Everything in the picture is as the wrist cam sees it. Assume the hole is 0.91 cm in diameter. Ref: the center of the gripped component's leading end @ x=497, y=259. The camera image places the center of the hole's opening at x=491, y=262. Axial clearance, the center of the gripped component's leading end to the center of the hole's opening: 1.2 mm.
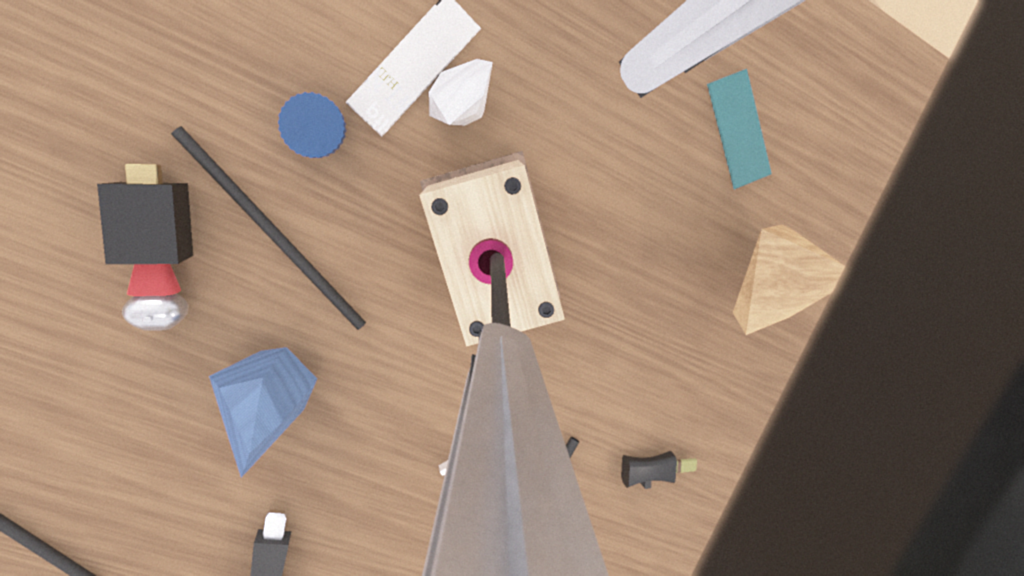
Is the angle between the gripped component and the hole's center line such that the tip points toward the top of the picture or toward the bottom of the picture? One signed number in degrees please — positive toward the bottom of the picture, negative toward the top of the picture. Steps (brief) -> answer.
Tip at x=497, y=259
50 mm back along its center line: x=500, y=308
If it were straight, that would be at x=502, y=300
The difference has a component of 8.4 px toward the bottom of the picture
At about 3.73 px/mm, that's 8.4 / 3.73 = 2.3 mm
Its back end leans asin(2.3 / 50) = 3° that way, so its tip points toward the top of the picture
Answer: -3

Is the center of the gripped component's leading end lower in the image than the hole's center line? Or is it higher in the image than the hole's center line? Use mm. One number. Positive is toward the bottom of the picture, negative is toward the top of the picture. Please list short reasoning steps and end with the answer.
Tip at x=497, y=259, hole at x=491, y=262
Gap along the axis ≈ 1.2 mm
Pushed straight in, it lands at x=497, y=259
Its miss has a component of 3.6 px toward the top of the picture
Scale that way ≈ 2.89 px/mm
Offset = 3.6 / 2.89 = 1.2 mm
Answer: -1.2

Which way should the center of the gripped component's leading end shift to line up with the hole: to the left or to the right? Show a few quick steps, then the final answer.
Tip at x=497, y=259, hole at x=491, y=262
Gap along the axis ≈ 1.2 mm
Pushed straight in, it lands at x=497, y=259
Its miss has a component of 6.2 px to the right
Scale that way ≈ 2.95 px/mm
Offset = 6.2 / 2.95 = 2.1 mm
Answer: left
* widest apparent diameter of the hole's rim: 27 px
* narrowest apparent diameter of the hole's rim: 26 px
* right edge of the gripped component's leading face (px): x=504, y=259
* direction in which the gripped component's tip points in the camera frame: [-0.02, -0.30, 0.95]
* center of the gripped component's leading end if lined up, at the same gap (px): x=491, y=263
